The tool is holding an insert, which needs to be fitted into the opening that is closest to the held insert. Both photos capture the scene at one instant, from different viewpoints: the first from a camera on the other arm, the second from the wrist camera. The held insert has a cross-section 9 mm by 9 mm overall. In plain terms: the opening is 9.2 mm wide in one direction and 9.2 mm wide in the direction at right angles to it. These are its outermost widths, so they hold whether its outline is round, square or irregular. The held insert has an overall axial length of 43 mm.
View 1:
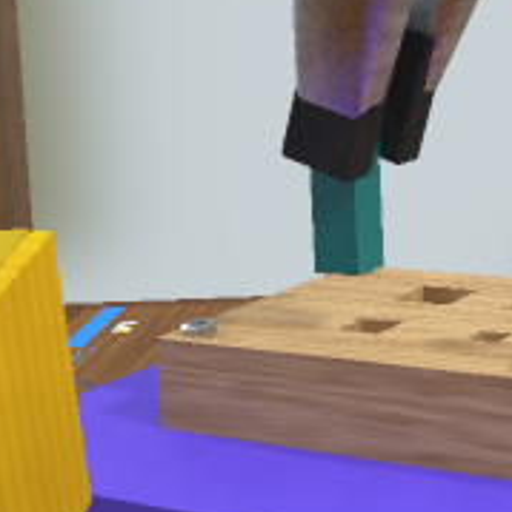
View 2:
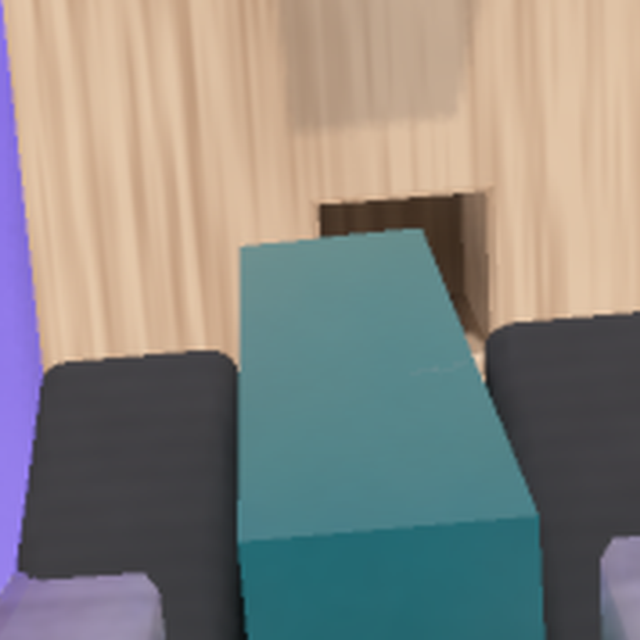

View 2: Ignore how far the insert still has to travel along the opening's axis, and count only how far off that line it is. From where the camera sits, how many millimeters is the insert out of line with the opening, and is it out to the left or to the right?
4.3 mm, to the left
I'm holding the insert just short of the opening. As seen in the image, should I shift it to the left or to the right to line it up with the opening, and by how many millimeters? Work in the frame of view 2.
To the right, 4.3 mm
